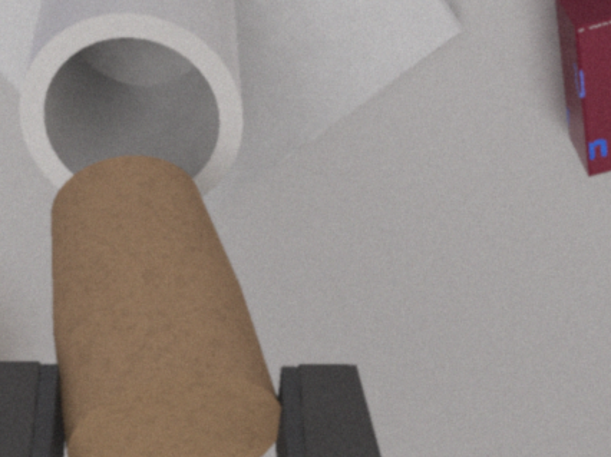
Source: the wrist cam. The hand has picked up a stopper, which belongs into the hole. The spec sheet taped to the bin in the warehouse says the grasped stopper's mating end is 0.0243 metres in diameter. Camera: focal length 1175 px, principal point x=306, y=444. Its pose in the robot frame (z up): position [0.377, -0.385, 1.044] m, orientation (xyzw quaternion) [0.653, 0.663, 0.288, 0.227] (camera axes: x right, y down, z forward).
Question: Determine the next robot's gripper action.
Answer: Tilt the stopper's rear end 12.1° left and 14.2° toward the camera, pivoting on its tip. Move the stopper 4.4 mm toward the camera. Then guide it straight in.
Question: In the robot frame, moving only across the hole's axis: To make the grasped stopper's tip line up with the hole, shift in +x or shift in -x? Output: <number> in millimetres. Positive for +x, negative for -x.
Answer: -4.4
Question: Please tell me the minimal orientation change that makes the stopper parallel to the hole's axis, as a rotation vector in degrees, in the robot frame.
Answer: [10, -15, 0]
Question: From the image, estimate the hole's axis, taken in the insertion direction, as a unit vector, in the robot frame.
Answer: [0.00, 0.00, -1.00]
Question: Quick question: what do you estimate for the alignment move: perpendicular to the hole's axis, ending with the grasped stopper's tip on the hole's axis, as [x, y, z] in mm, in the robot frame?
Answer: [-4.4, 0.5, 0.0]
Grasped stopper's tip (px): x=126, y=210
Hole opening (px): x=132, y=121
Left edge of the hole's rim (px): x=43, y=111
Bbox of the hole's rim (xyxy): [44, 37, 219, 197]
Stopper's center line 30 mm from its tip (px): x=166, y=392
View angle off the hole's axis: 27.6°
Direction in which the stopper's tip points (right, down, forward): [-0.24, -0.83, 0.50]
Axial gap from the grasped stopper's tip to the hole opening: 16.6 mm
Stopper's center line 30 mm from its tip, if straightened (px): x=116, y=349
